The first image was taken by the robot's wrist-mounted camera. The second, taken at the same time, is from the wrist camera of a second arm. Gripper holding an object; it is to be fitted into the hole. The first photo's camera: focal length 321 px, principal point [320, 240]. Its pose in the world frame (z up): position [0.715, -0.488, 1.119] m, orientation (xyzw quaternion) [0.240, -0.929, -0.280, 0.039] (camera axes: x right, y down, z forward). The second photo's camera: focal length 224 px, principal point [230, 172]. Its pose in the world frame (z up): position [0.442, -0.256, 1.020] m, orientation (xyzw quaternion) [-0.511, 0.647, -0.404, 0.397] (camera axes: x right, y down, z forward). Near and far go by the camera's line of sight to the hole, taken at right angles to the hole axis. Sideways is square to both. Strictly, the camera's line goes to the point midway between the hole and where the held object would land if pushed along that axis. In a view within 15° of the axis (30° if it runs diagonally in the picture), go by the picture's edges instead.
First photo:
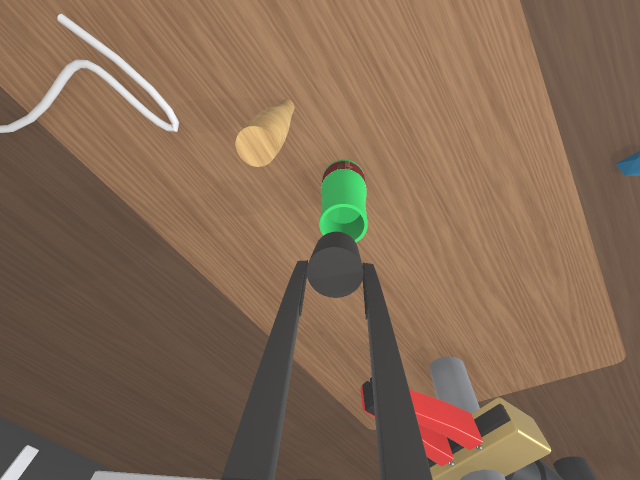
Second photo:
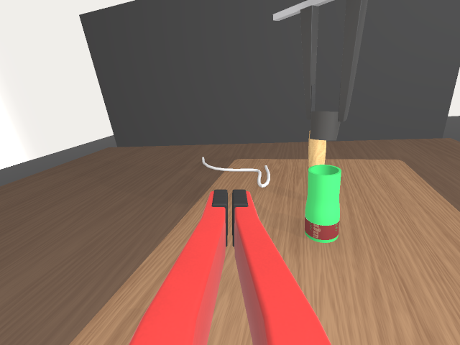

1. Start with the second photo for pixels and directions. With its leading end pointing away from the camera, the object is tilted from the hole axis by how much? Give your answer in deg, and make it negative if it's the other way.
-10

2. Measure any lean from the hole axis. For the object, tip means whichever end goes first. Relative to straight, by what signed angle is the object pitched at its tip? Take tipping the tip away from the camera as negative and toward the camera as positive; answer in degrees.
+10°

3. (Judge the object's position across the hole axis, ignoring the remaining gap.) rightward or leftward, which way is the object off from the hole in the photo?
leftward

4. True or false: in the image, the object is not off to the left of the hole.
False

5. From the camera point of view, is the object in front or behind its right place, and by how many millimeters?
Behind, 2.8 mm
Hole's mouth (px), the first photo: [343, 225]
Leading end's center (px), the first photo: [336, 251]
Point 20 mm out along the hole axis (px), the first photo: [343, 240]
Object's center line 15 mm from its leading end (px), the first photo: [335, 262]
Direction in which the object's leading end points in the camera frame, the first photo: [0.08, -0.37, 0.93]
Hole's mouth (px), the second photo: [324, 169]
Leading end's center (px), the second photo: [322, 139]
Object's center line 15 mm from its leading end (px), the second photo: [324, 125]
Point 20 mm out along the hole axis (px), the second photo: [325, 152]
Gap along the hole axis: 0.0341 m
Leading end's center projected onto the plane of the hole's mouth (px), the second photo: [321, 168]
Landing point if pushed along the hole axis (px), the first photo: [337, 224]

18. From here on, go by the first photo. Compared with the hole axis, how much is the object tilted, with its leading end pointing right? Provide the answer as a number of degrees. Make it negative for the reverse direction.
1
